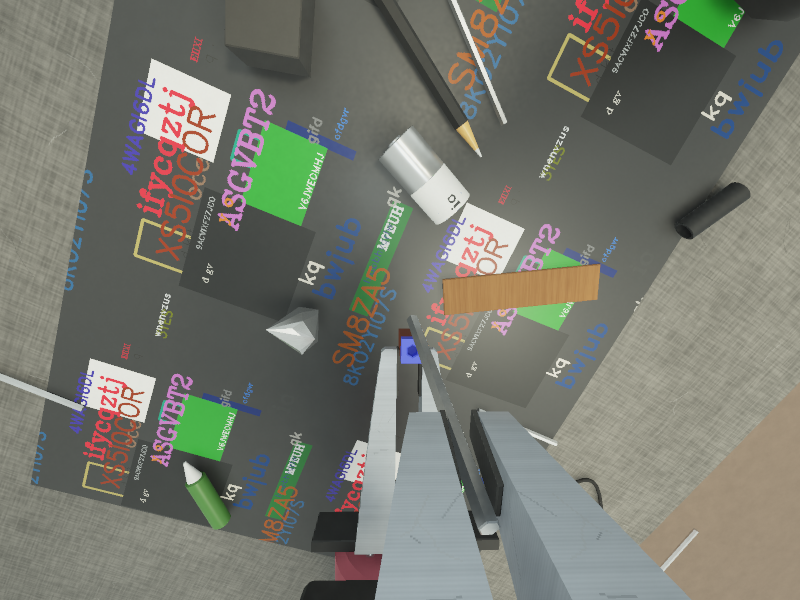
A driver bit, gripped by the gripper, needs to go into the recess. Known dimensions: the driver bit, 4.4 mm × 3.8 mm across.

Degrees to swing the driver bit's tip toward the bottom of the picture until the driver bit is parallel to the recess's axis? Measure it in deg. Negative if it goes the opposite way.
24
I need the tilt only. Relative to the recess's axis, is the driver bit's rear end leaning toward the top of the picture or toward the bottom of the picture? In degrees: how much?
Down, 24°
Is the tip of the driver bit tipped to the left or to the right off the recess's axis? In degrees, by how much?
Left, 7°
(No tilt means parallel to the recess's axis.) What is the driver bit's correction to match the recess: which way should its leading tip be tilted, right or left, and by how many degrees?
Right, 7 degrees
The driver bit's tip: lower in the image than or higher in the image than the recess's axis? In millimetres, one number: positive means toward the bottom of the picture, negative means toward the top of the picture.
-16.2
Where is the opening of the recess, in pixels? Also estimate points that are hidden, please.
x=412, y=351
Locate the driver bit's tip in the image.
x=412, y=319
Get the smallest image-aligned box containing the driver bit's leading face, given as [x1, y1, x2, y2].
[406, 314, 418, 324]
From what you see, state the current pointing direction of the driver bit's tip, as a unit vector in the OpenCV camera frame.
[-0.16, -0.46, 0.87]
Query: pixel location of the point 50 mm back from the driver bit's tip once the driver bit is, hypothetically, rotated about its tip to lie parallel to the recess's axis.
x=429, y=345
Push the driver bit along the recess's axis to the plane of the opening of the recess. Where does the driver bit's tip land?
x=408, y=312
